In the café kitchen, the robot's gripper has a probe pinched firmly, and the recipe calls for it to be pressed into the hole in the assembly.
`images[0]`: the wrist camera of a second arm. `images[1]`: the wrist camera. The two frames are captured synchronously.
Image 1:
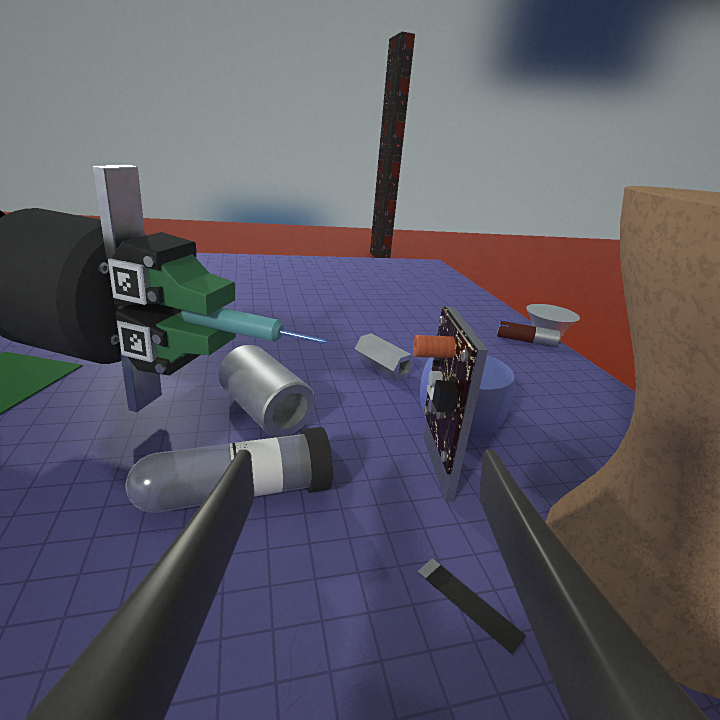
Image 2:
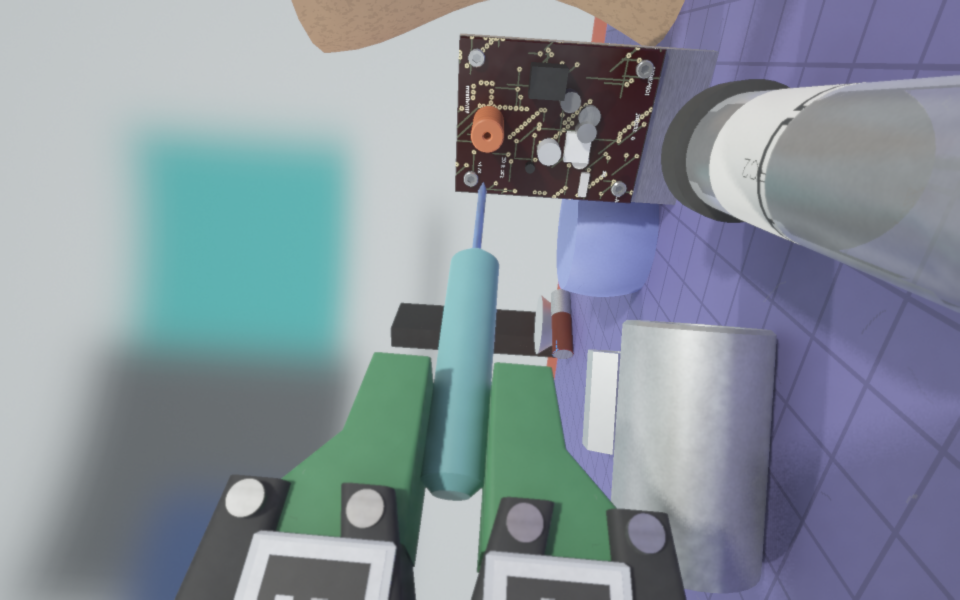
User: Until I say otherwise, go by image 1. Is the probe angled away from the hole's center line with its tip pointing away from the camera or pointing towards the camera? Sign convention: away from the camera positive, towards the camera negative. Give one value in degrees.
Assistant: -19
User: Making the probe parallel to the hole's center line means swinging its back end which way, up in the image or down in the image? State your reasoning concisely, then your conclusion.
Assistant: Tip at (328, 342)
50 mm back along its center line: (223, 319)
If it were straight, that would be at (207, 337)
The difference has a component of 19.7 px up in the image
At about 2.32 px/mm, that's 19.7 / 2.32 = 8.5 mm
Its back end leans asin(8.5 / 50) = 10° that way, so its tip points down in the image
So: Down
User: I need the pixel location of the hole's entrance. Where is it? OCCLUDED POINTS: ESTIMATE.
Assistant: (415, 345)
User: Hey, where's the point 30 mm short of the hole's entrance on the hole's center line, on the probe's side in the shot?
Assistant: (346, 343)
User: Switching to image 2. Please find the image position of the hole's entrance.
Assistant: (487, 136)
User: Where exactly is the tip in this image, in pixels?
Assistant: (483, 183)
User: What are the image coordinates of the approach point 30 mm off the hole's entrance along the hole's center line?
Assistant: (484, 171)
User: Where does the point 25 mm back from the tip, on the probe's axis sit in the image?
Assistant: (474, 267)
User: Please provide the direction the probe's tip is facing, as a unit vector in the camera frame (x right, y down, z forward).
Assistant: [0.08, -0.82, 0.57]
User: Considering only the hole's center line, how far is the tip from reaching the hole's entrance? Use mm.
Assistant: 37.7 mm
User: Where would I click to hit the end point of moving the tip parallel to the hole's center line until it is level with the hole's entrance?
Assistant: (487, 136)
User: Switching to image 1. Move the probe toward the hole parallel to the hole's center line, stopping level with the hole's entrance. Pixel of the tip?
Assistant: (415, 346)
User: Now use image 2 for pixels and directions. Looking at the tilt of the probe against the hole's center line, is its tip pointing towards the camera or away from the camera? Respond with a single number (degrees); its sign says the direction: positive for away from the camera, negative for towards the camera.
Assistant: -21
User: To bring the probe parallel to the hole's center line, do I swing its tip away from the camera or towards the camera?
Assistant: Away
